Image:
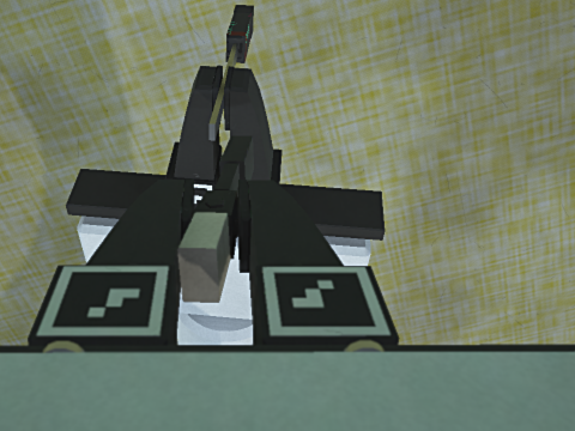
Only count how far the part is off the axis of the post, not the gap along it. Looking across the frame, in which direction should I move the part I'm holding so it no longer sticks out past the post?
To the left.

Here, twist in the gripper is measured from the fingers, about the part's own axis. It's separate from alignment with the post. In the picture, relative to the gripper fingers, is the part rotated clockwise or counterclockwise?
It's rotated counterclockwise.

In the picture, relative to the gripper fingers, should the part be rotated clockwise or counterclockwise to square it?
It should be rotated clockwise.

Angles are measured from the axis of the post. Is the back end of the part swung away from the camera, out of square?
No

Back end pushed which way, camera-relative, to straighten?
Away from the camera.

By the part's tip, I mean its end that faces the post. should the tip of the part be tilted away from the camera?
no

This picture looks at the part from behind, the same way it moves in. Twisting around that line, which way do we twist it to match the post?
Clockwise.

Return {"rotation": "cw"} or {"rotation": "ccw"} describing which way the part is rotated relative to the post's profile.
{"rotation": "ccw"}

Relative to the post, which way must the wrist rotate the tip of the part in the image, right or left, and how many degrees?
Left, 4 degrees
